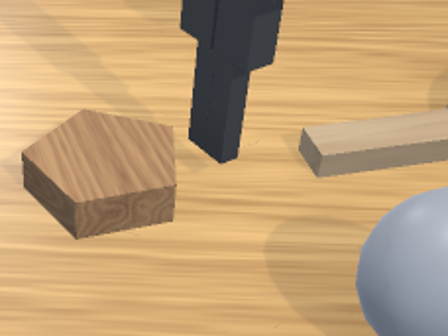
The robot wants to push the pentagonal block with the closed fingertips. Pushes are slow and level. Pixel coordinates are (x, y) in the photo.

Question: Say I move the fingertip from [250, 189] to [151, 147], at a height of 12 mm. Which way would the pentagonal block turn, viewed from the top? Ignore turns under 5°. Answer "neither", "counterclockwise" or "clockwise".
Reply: counterclockwise
